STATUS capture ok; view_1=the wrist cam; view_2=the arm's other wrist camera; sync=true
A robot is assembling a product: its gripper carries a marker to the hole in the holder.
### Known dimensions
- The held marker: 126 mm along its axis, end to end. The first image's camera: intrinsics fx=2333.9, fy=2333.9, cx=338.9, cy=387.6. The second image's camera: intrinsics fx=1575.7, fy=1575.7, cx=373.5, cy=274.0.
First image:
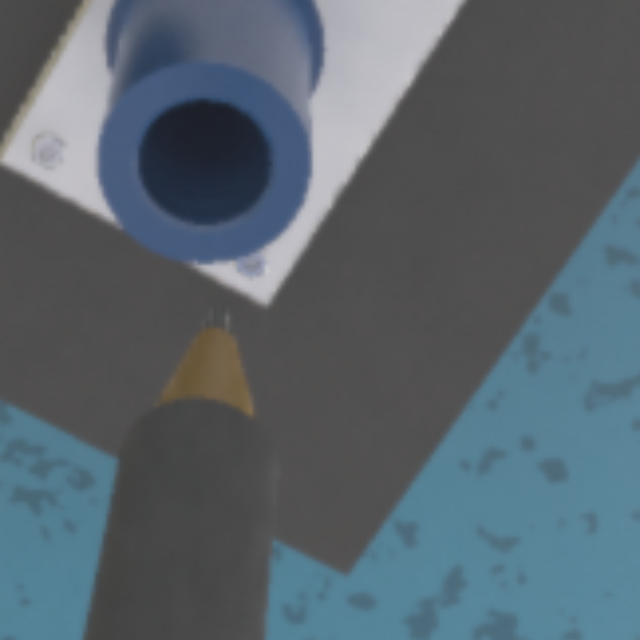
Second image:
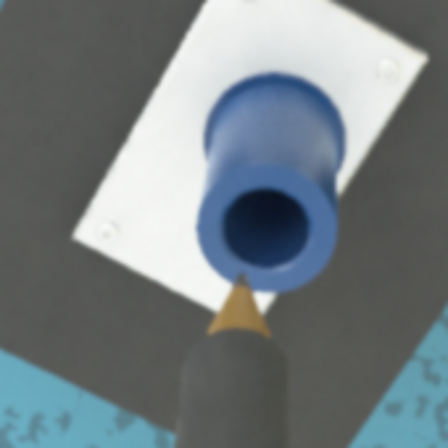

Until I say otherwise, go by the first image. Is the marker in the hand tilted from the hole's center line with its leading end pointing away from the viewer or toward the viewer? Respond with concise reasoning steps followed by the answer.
Leading end at [219, 311]
50 mm back along its center line: [184, 572]
If it were straight, that would be at [203, 559]
The difference has a component of 14.1 px away from the viewer
At about 10.25 px/mm, that's 14.1 / 10.25 = 1.4 mm
Its back end leans asin(1.4 / 50) = 2° that way, so its leading end points toward the viewer
So: toward
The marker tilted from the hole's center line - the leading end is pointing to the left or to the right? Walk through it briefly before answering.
Leading end at [219, 311]
50 mm back along its center line: [184, 572]
If it were straight, that would be at [203, 559]
The difference has a component of 18.1 px to the left
At about 11.92 px/mm, that's 18.1 / 11.92 = 1.5 mm
Its back end leans asin(1.5 / 50) = 2° that way, so its leading end points to the right
So: right
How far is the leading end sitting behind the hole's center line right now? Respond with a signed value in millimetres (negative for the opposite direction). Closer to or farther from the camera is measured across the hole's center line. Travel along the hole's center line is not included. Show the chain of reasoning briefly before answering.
The first image: leading end at [219, 311], hole at [204, 165]
The second image: leading end at [242, 277], hole at [266, 230]
Let g be the gap along the axis, d the offset away from the first image's camera, and s the offset to the right in the first image
s ≈ 2.8 mm
In the first image it looks 14.8 mm out along the axis: 0.36 g + 0.93 d - 0.01 s = 14.8
In the second image it looks 7.6 mm out along the axis: 0.41 g - 0.91 d + 0.02 s = 7.6
Solving: g = 28.9 mm, d = 4.7 mm
So: 4.7
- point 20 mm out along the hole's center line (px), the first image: [198, 233]
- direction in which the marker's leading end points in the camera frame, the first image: [0.01, -0.47, 0.88]
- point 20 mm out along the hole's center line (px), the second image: [260, 281]
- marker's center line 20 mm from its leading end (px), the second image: [238, 334]
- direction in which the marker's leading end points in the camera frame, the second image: [-0.05, -0.41, 0.91]
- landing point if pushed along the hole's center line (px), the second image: [251, 203]
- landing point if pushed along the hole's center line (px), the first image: [226, 206]
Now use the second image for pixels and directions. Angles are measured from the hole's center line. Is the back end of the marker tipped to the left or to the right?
right
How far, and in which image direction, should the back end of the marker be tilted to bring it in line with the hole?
2° to the left
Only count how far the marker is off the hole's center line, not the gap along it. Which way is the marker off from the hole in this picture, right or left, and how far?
Left, 3.0 mm
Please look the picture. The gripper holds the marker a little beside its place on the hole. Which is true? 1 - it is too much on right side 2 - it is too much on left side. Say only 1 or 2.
2
